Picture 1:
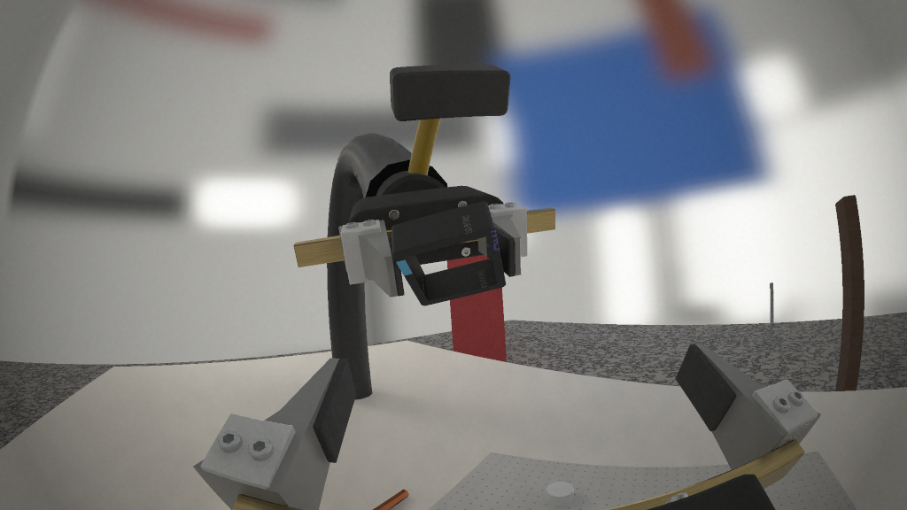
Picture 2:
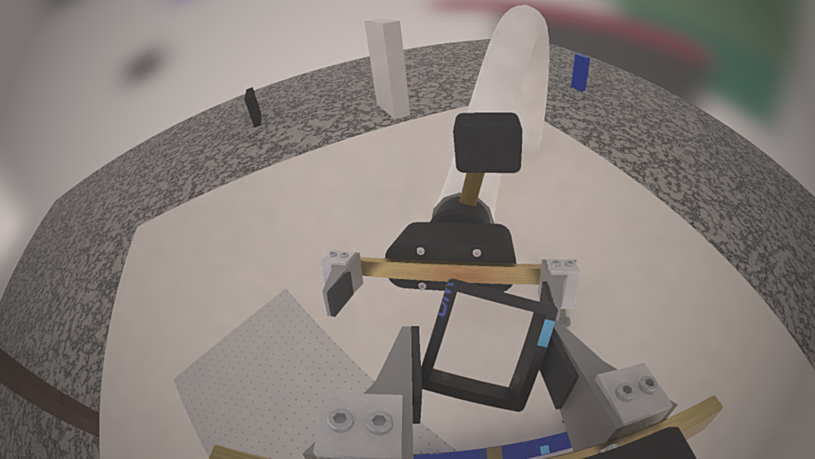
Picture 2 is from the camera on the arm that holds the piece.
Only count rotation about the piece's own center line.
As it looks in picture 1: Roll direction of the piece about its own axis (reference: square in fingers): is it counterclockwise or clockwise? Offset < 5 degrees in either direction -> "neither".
counterclockwise
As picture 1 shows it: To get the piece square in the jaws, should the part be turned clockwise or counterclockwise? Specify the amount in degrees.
clockwise, 17 degrees
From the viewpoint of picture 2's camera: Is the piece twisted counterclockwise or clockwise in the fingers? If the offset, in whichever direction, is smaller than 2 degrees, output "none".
clockwise
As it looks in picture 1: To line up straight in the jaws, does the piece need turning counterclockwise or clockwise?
clockwise
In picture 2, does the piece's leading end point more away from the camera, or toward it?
away
